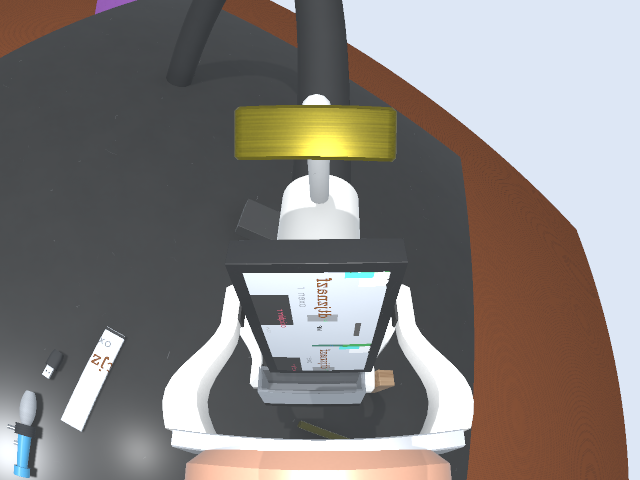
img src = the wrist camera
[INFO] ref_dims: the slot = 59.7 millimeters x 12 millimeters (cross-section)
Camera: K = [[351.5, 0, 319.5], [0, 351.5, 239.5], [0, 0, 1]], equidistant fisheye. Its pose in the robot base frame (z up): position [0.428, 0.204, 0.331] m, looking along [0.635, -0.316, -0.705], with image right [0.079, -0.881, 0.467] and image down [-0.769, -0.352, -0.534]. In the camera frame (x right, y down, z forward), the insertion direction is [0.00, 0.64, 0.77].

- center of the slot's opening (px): (311, 379)
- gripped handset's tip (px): (320, 365)
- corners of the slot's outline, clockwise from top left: (262, 369), (361, 369), (362, 388), (261, 388)
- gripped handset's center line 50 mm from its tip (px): (319, 328)
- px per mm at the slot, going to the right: 1.7
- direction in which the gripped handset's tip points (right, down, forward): [0.02, 0.64, 0.77]
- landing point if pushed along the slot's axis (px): (320, 371)
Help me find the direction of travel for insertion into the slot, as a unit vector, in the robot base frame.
[0.00, -0.46, -0.89]
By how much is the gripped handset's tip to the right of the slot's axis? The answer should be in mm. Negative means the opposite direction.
5
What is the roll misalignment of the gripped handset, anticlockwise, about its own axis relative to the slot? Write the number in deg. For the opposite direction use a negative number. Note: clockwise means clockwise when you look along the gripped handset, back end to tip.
0
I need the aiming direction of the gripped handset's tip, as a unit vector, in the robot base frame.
[0.00, -0.48, -0.88]
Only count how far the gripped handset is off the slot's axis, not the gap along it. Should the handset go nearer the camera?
Yes
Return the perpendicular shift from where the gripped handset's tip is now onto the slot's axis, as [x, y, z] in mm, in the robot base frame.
[-5.6, 4.4, -2.3]
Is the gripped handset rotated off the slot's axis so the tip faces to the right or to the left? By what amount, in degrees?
right, 1 deg
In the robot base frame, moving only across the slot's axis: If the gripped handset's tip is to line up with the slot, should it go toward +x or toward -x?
-x
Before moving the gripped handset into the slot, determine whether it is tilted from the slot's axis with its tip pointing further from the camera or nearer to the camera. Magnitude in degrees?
0 deg
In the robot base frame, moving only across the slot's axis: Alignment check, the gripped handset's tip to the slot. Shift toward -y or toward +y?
+y
